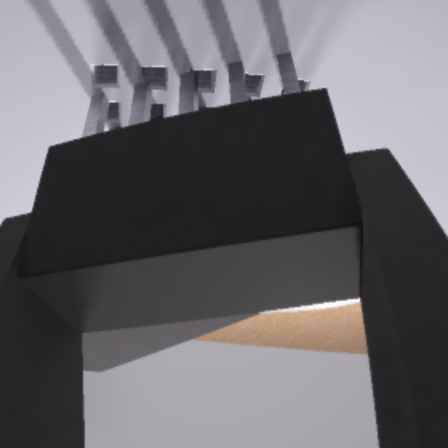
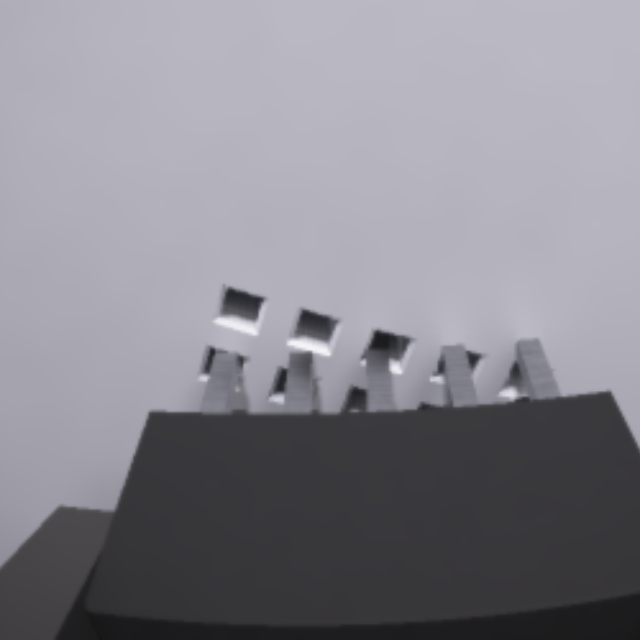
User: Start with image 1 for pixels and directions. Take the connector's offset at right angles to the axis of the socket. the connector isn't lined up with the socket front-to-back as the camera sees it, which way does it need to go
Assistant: back, away from the camera
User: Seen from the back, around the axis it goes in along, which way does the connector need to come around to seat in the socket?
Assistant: Clockwise
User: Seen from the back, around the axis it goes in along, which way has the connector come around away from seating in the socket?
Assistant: Counterclockwise
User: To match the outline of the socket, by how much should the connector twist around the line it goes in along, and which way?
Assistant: Clockwise, 20°.
